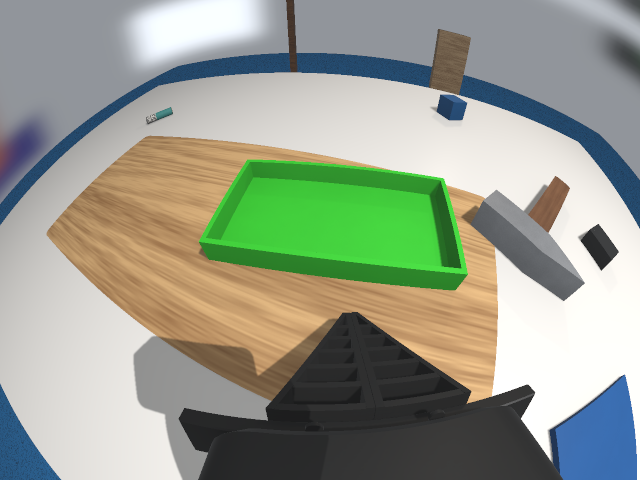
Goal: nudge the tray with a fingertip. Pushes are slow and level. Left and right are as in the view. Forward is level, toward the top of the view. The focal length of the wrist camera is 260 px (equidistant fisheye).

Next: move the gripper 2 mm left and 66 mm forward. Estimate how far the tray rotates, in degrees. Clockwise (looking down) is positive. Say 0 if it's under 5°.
0
